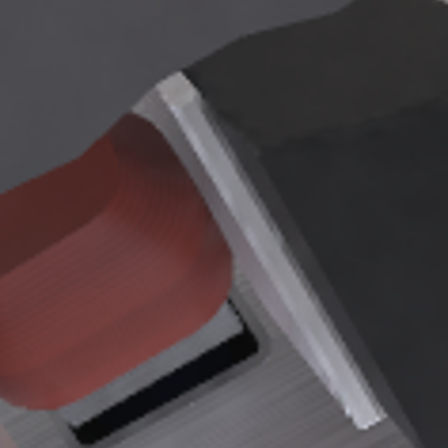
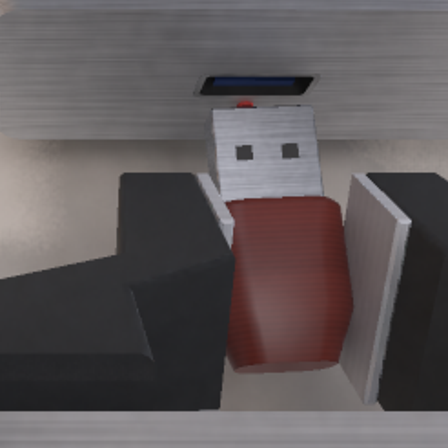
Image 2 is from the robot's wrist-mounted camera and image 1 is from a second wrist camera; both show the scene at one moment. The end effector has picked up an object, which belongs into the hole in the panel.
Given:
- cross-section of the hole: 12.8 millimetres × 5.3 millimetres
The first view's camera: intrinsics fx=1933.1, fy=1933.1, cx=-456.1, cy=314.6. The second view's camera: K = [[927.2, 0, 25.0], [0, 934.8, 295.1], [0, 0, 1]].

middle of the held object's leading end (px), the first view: (140, 350)
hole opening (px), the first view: (151, 367)
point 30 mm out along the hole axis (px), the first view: (42, 199)
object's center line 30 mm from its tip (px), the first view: (7, 196)
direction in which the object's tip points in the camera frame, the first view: [0.48, 0.27, 0.84]
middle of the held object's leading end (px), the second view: (257, 113)
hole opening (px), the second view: (255, 85)
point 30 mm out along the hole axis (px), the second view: (270, 335)
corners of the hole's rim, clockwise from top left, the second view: (206, 75), (316, 75), (302, 95), (198, 95)
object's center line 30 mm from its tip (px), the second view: (285, 366)
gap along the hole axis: 4 mm
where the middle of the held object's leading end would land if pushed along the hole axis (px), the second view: (255, 85)
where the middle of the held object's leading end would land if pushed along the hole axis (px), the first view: (151, 366)

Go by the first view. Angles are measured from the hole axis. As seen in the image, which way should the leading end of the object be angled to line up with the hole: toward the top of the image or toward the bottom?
bottom

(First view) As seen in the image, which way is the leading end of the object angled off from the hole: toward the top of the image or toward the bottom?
top

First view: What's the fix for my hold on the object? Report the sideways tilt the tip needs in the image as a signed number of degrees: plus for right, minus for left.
-1.9°

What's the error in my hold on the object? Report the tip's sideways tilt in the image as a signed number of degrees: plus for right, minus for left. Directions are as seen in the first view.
1.9°

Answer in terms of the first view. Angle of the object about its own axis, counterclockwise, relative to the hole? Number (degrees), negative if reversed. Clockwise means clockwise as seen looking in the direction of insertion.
0.2
